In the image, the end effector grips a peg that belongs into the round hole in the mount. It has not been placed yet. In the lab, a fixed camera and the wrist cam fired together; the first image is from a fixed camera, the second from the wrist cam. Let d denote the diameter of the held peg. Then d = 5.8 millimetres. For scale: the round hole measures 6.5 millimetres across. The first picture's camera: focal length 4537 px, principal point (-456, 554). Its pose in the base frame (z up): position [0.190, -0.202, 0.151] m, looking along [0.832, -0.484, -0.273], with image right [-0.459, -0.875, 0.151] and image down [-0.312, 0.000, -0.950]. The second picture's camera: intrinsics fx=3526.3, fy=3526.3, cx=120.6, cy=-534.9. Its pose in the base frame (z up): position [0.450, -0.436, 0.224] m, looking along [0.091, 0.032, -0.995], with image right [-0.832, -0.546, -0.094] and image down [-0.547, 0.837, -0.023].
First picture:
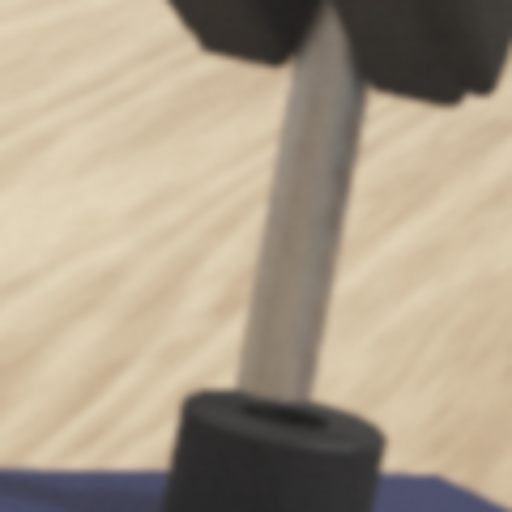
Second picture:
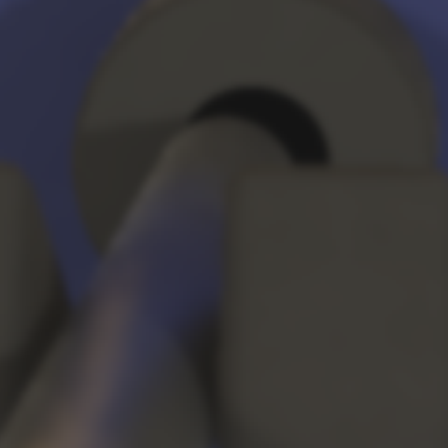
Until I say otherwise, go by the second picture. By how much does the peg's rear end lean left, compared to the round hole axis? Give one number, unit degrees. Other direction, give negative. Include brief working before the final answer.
Tip at (225, 189)
30 mm back along its center line: (149, 359)
If it were straight, that would be at (165, 357)
The difference has a component of 16.1 px left
At about 30.8 px/mm, that's 16.1 / 30.8 = 0.5 mm
Its rear end leans asin(0.5 / 30) = 1° that way, so its tip points right
Final answer: 1
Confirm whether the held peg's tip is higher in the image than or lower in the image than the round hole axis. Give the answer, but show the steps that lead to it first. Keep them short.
Tip at (225, 189), round hole at (252, 164)
Gap along the axis ≈ 1.7 mm
Pushed straight in, it lands at (228, 181)
Its miss has a component of 17.7 px down in the image
Scale that way ≈ 24.32 px/mm
Offset = 17.7 / 24.32 = 0.7 mm
Final answer: Lower
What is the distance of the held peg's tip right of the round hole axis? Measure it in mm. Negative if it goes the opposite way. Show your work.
Tip at (225, 189), round hole at (252, 164)
Gap along the axis ≈ 1.7 mm
Pushed straight in, it lands at (228, 181)
Its miss has a component of 24.3 px left
Scale that way ≈ 24.18 px/mm
Offset = 24.3 / 24.18 = 1.0 mm
Final answer: -1.0
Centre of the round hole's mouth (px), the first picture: (285, 415)
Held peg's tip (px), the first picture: (273, 390)
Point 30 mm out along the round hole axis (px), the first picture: (368, 11)
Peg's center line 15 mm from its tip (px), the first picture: (310, 189)
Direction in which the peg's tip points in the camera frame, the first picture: [-0.14, 0.95, 0.27]
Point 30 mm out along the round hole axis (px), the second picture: (200, 323)
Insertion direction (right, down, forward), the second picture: [0.09, 0.02, 1.00]
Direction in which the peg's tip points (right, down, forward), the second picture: [0.11, 0.02, 0.99]
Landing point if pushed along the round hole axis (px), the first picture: (269, 413)
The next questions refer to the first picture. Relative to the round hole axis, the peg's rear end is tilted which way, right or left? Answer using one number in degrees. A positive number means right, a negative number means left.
-1
